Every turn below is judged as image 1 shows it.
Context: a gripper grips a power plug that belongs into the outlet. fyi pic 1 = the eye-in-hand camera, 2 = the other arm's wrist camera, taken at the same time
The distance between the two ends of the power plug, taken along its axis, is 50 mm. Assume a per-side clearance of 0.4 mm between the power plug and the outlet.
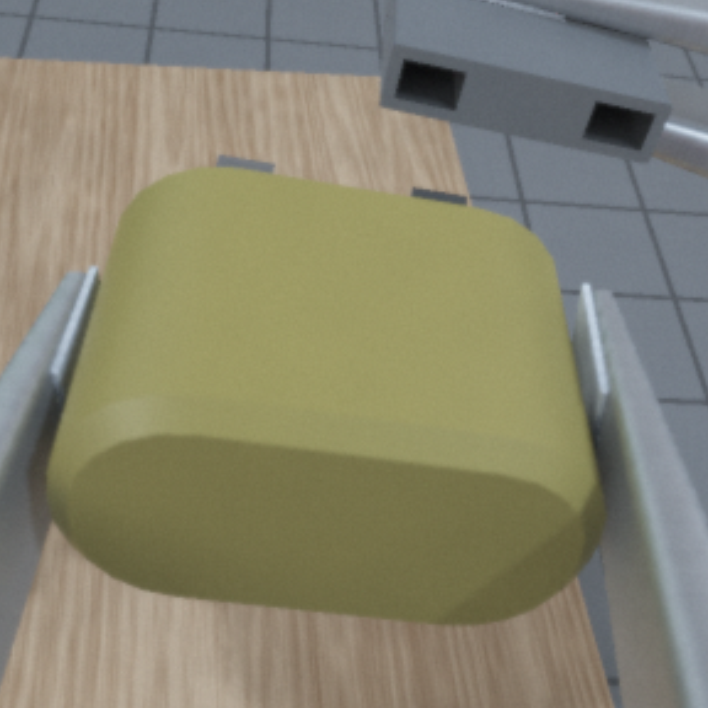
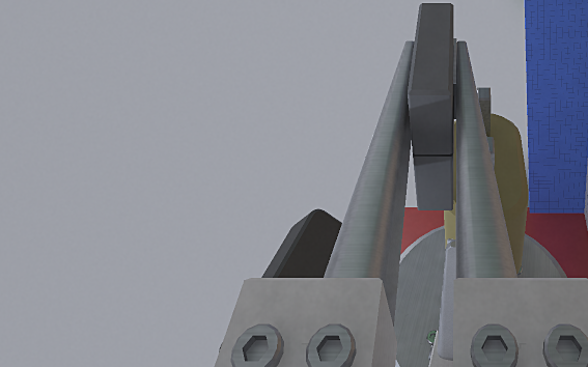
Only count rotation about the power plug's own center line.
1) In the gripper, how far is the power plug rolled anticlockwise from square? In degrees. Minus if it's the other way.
-10

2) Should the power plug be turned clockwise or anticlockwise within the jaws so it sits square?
anticlockwise
